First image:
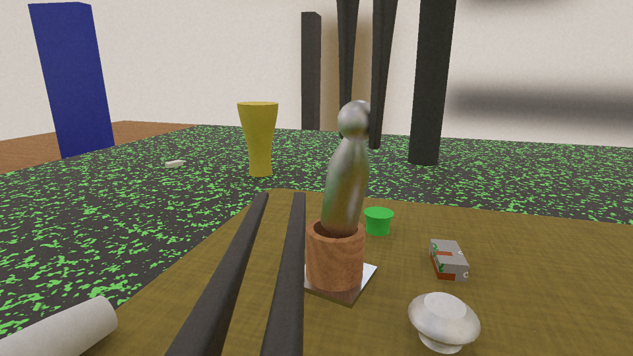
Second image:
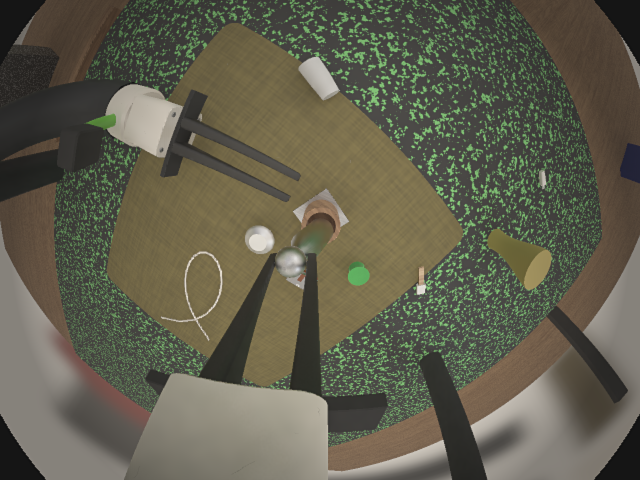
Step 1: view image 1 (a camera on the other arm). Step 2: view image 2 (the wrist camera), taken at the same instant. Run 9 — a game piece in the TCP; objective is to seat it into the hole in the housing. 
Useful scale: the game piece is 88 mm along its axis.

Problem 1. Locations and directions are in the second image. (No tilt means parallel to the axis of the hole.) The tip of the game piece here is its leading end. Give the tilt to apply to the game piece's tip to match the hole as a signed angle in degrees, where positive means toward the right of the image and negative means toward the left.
-16.9°

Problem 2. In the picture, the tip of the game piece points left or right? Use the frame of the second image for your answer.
right

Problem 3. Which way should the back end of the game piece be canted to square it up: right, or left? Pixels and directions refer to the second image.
It should be canted right.

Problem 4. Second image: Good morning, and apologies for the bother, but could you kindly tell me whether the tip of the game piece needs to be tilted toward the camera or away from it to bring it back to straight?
Toward

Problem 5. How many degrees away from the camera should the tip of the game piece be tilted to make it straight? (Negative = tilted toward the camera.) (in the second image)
-2.0°

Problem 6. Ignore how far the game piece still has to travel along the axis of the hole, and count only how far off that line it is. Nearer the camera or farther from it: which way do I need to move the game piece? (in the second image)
Nearer the camera.

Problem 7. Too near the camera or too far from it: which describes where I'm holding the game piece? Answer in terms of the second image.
Too far from it.
